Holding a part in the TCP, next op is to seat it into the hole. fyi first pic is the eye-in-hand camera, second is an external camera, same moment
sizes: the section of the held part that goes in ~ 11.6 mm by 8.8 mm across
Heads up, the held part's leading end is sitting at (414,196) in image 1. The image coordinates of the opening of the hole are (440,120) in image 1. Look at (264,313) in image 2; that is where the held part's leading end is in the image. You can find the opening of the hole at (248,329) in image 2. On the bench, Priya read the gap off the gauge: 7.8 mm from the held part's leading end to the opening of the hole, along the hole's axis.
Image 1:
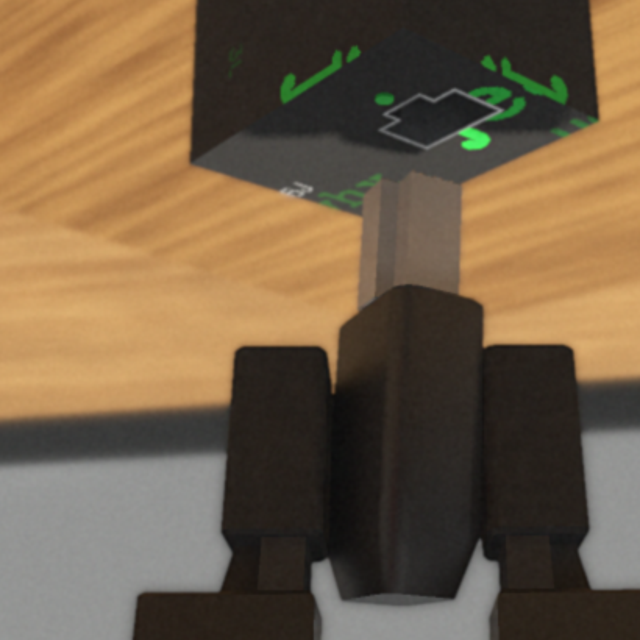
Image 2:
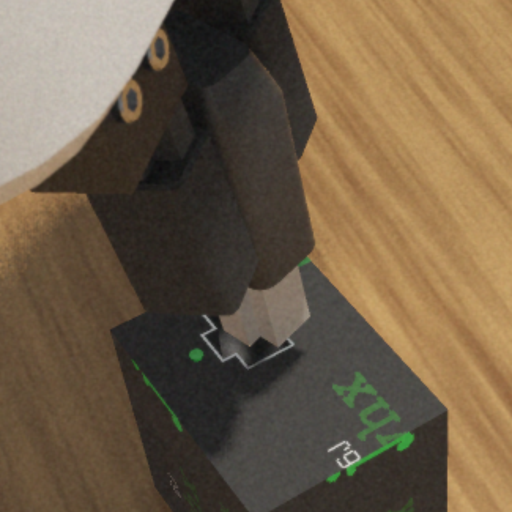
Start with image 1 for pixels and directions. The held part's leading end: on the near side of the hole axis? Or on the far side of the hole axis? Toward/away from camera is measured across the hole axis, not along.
Far side

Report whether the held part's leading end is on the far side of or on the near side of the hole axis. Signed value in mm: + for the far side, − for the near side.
4.1

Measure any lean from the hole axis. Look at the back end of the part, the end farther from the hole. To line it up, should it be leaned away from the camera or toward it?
Away

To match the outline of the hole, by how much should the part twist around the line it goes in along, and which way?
Clockwise, 15°.

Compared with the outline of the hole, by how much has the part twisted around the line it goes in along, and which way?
Anticlockwise, 15°.

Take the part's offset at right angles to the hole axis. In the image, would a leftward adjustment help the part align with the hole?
No

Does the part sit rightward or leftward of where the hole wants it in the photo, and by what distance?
Leftward, 3.3 mm
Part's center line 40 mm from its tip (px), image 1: (399,537)
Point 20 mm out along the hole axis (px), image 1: (445,281)
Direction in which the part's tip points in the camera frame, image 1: [0.04, -0.93, 0.35]
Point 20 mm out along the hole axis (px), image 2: (231,230)
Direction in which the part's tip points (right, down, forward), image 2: [0.08, 0.56, 0.83]
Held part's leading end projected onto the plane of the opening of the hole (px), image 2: (269,350)
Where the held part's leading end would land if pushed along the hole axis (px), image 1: (412,136)

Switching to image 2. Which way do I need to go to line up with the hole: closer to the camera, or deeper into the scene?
Deeper into the scene.
